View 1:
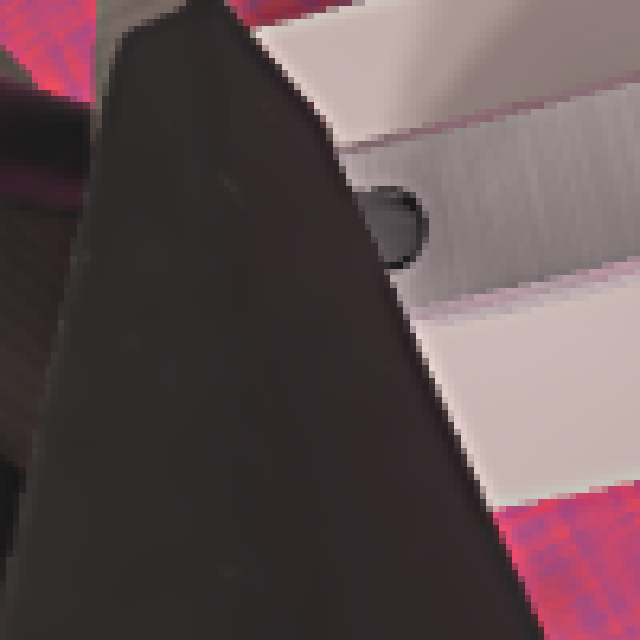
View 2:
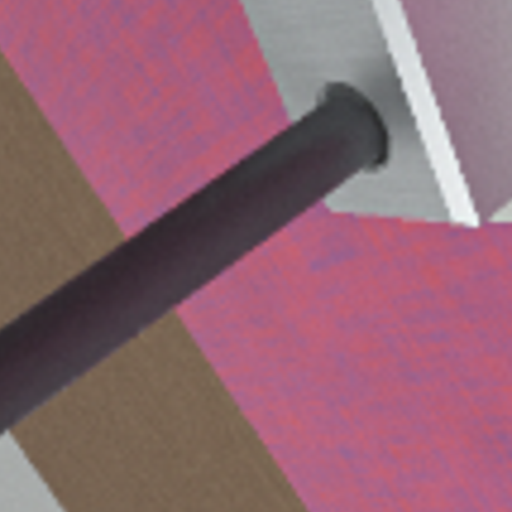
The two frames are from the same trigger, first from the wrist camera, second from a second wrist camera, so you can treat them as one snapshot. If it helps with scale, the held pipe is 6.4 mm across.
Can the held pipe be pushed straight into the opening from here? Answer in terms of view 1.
Yes. It's lined up and straight, so slide it straight in.
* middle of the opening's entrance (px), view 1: (385, 229)
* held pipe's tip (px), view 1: (385, 231)
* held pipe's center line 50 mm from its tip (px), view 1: (194, 189)
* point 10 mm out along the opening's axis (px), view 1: (358, 223)
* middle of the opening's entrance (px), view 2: (352, 128)
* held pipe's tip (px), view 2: (352, 129)
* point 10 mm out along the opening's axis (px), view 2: (265, 190)
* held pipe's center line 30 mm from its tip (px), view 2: (71, 331)
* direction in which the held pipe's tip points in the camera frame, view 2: [0.76, -0.56, 0.33]
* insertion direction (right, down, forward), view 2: [0.76, -0.56, 0.33]
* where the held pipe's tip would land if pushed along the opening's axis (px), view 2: (353, 128)
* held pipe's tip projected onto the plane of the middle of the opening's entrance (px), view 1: (386, 231)
